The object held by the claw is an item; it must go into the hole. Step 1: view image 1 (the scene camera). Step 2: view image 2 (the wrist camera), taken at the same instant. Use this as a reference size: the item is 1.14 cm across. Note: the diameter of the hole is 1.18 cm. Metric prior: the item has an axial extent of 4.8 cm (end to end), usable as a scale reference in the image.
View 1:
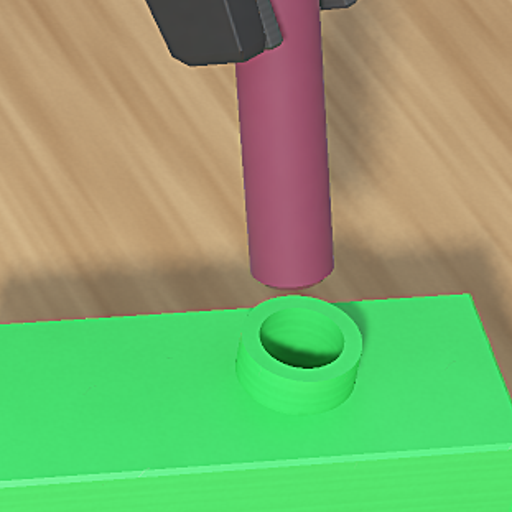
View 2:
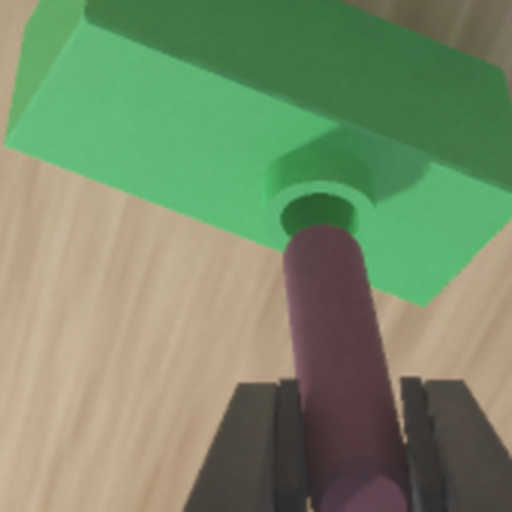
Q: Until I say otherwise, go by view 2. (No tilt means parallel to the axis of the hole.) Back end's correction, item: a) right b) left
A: b

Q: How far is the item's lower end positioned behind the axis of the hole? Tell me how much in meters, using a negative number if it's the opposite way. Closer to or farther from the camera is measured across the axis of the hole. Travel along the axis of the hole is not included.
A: -0.0036

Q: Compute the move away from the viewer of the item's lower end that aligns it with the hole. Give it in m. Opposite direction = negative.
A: +0.0036

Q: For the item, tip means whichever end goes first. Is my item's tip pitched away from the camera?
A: Yes.

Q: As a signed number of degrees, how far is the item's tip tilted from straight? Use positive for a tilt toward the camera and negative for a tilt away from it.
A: -18°

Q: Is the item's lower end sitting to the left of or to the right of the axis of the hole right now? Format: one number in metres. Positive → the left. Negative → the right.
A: 0.0000
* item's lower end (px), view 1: [292, 274]
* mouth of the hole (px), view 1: [301, 338]
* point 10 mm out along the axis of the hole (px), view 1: [312, 285]
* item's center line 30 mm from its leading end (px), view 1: [279, 71]
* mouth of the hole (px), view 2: [320, 220]
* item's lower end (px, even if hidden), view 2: [322, 256]
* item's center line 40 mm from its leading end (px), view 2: [355, 457]
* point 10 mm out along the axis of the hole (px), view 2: [324, 276]
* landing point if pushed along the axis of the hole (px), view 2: [318, 203]
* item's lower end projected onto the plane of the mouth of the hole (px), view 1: [283, 323]
